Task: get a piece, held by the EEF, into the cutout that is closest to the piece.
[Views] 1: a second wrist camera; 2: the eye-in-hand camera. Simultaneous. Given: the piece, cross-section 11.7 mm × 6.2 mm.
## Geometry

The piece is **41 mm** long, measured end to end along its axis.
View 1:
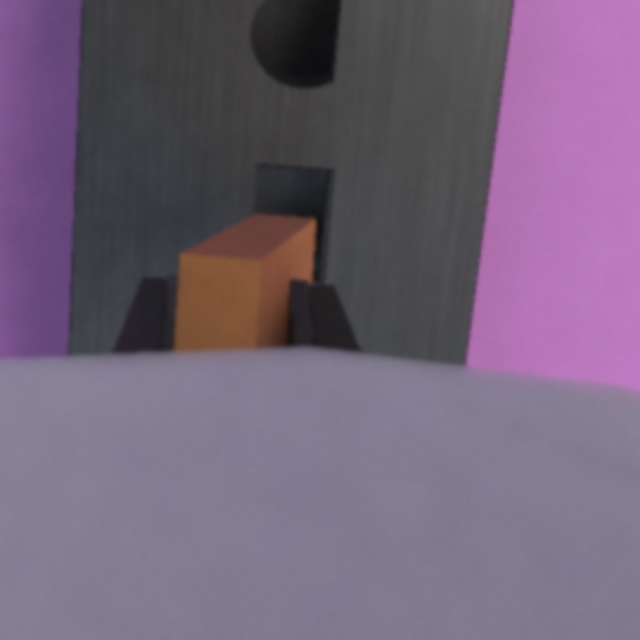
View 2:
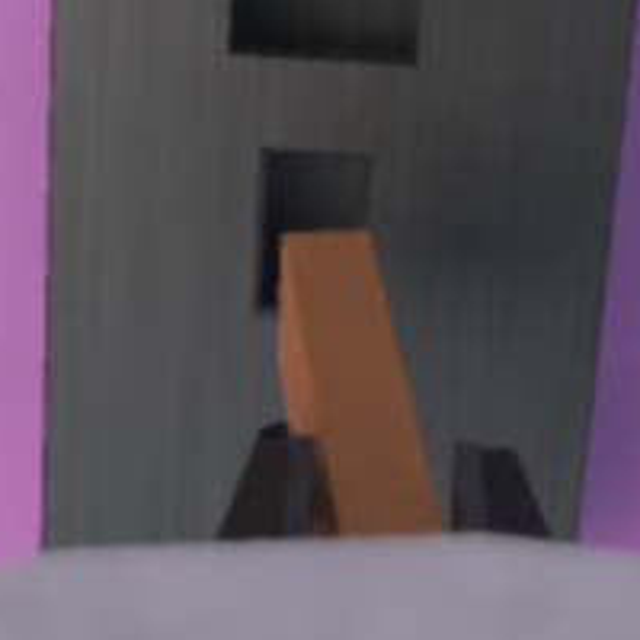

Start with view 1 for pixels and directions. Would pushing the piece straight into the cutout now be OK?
No. Tilt the piece's rear end 7.3 degrees right and 18.4 degrees farther from the camera, pivoting on its tip. Shift the piece 1.2 mm right. Then guide it straight in.

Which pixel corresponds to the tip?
(281, 273)

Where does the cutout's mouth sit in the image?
(289, 227)

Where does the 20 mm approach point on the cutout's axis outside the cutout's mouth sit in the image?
(296, 305)

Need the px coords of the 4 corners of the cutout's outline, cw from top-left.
(258, 168), (330, 173), (319, 284), (249, 279)

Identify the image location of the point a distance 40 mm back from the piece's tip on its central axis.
(217, 331)

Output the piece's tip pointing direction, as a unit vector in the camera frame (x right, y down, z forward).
[0.20, -0.01, 0.98]

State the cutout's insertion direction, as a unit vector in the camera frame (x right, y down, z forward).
[0.04, -0.32, 0.95]

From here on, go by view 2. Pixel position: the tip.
(321, 296)

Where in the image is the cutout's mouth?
(310, 237)

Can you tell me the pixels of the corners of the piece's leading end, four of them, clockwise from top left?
(282, 234), (367, 230), (358, 355), (277, 358)

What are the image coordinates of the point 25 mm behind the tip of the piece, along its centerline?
(371, 531)

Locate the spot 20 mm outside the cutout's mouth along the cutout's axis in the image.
(301, 326)

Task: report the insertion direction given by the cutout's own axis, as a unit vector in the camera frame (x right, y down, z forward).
[0.04, -0.31, 0.95]

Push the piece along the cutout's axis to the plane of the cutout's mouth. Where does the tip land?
(326, 240)

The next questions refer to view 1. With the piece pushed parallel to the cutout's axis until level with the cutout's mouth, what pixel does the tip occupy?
(278, 224)

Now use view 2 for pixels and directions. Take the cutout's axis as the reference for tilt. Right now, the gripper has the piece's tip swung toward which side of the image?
Left
